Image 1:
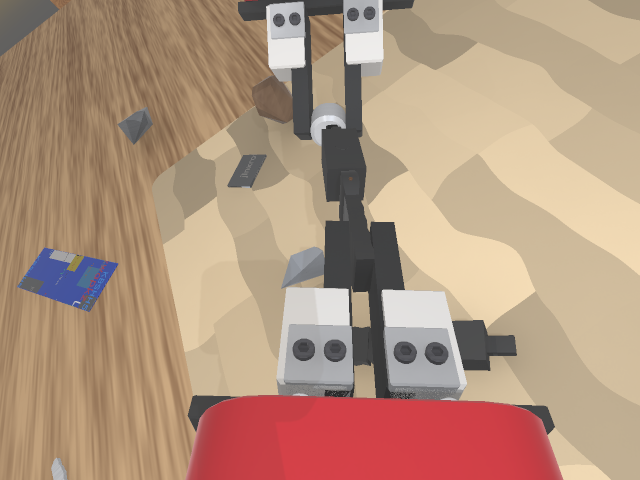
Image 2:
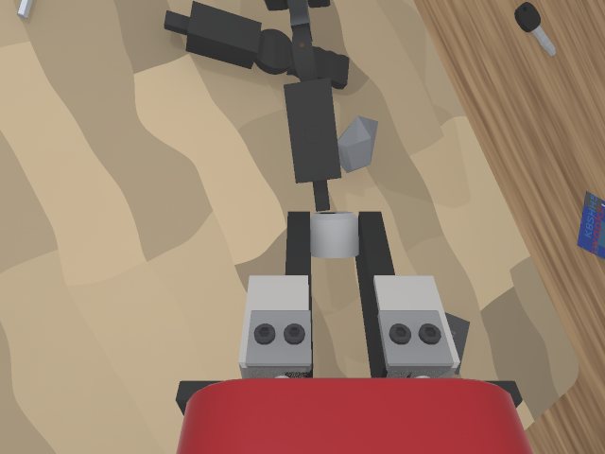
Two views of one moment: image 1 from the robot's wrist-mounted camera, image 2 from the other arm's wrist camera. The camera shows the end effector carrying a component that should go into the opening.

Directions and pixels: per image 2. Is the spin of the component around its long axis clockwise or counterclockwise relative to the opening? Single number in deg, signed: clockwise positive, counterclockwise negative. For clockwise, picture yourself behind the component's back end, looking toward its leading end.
8
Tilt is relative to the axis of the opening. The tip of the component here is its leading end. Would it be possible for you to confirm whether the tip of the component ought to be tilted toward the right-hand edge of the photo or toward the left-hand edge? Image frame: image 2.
It ought to be tilted toward the left-hand edge.
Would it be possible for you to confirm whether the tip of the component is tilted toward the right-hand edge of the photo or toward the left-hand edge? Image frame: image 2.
It is tilted toward the right-hand edge.
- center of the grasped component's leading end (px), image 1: (335, 133)
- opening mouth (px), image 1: (332, 132)
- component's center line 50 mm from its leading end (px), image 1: (347, 191)
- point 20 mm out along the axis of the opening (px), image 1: (332, 153)
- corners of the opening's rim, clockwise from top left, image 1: (325, 125), (337, 124), (339, 139), (327, 140)
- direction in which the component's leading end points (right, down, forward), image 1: [-0.07, -0.68, 0.73]
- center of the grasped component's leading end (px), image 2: (323, 210)
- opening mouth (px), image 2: (328, 212)
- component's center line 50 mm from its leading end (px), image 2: (307, 75)
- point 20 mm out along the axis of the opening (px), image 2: (326, 159)
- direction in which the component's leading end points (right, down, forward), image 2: [0.12, 0.99, 0.10]
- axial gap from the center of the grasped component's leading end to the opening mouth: 1.1 mm
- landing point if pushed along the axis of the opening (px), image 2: (323, 213)
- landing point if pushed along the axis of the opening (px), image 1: (335, 132)
